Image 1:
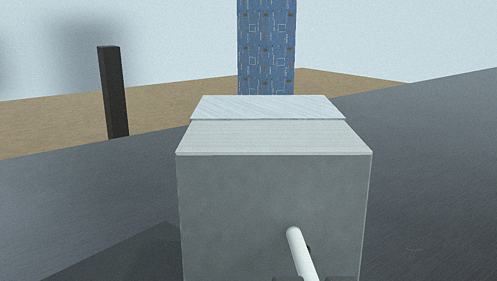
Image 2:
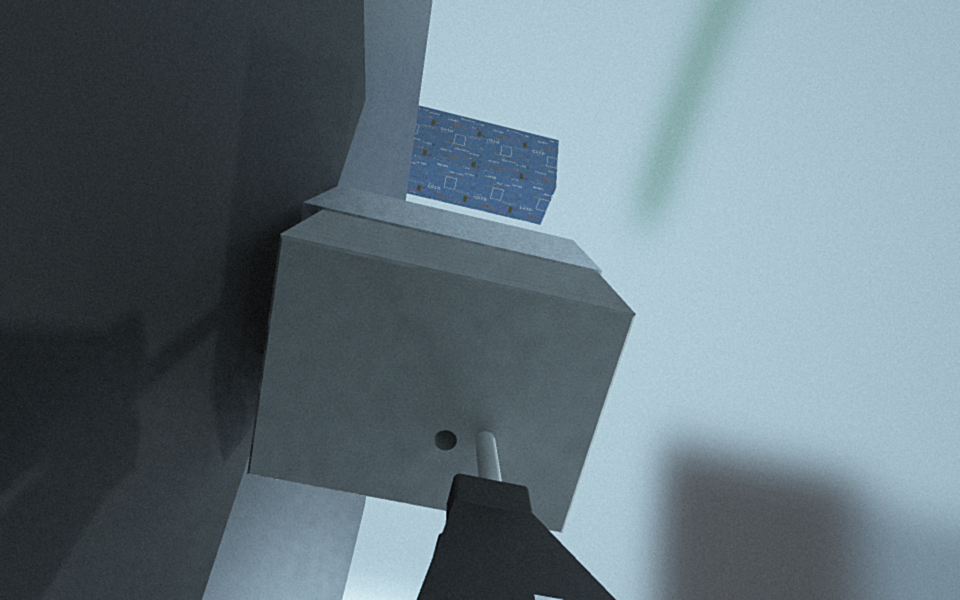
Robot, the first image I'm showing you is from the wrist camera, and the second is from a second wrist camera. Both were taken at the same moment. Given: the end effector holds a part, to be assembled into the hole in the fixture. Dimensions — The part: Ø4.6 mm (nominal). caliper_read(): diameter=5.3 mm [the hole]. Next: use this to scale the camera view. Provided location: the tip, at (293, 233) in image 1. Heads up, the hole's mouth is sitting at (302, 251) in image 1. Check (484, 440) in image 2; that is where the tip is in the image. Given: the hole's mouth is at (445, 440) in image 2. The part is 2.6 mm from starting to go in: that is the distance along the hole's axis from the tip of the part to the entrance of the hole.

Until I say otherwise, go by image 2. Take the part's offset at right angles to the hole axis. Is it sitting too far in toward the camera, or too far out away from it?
Too far in toward the camera
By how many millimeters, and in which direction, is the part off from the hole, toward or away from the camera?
1.6 mm toward the camera
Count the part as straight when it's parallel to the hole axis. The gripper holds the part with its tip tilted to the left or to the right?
The tip is tilted to the left.
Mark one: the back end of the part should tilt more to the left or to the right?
left
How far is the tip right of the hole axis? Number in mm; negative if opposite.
9.0
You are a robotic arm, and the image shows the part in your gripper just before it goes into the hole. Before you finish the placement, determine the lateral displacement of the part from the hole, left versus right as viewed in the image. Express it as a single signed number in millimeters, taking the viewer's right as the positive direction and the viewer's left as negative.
+9.0 mm
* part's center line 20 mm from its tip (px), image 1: (306, 271)
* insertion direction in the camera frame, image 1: [0.00, -0.31, 0.95]
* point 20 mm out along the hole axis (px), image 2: (441, 495)
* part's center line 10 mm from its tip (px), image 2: (488, 468)
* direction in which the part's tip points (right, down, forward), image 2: [-0.06, -0.35, 0.94]
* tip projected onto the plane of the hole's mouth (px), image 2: (484, 434)
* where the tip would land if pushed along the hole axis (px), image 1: (292, 228)
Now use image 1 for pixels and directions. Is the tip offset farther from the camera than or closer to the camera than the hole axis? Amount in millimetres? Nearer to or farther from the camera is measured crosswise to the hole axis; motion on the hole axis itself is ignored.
closer, 9.0 mm
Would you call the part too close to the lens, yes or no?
Yes
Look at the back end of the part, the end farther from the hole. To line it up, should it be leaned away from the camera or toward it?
Away
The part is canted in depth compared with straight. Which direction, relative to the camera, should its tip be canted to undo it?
Toward the camera
